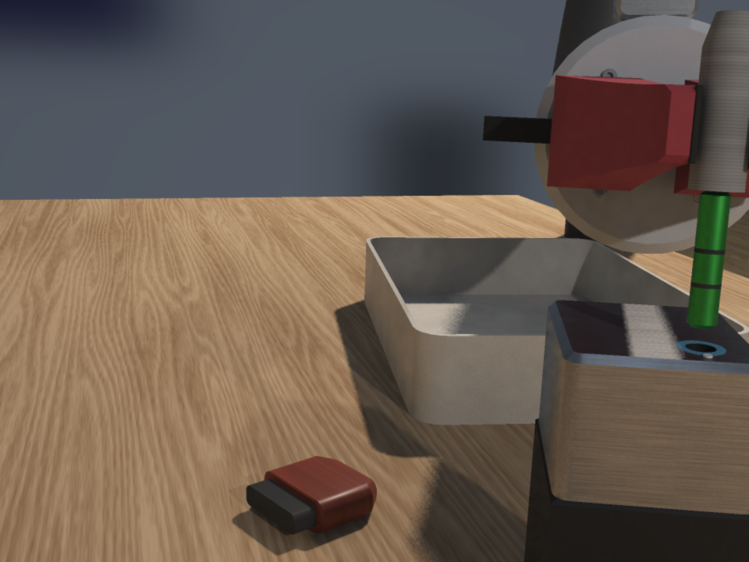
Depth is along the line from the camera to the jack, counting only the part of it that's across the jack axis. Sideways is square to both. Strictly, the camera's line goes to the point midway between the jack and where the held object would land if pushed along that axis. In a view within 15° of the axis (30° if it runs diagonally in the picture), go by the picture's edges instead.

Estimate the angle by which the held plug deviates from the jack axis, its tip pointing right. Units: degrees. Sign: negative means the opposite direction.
1
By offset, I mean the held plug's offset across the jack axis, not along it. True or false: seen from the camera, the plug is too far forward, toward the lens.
True
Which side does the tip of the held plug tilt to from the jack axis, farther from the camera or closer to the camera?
closer
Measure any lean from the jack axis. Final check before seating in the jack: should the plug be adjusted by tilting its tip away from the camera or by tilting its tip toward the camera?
It should be adjusted by tilting its tip 5° away from the camera.
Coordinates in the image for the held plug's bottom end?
(701, 327)
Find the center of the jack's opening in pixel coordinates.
(700, 347)
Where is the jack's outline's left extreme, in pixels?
(684, 345)
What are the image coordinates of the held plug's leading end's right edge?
(712, 328)
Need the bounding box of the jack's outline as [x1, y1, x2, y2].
[684, 343, 716, 352]
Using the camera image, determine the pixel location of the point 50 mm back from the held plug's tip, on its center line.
(726, 95)
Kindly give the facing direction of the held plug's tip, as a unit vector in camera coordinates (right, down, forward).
[-0.05, 0.99, 0.15]
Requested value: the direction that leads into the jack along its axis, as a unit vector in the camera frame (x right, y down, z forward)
[-0.03, 0.97, 0.24]
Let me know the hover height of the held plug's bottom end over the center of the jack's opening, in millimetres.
5.7 mm
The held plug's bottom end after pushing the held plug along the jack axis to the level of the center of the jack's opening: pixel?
(698, 351)
